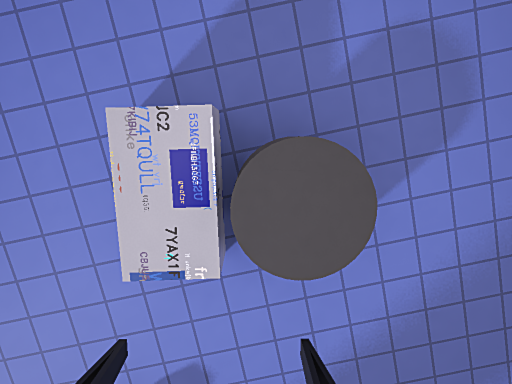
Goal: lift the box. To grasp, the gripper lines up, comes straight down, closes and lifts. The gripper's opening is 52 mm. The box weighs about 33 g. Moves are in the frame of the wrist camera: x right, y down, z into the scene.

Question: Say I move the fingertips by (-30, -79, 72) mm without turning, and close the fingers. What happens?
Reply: It's held firmly, and lifts cleanly.

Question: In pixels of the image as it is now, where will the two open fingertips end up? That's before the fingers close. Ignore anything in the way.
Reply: (122, 128) and (224, 129)
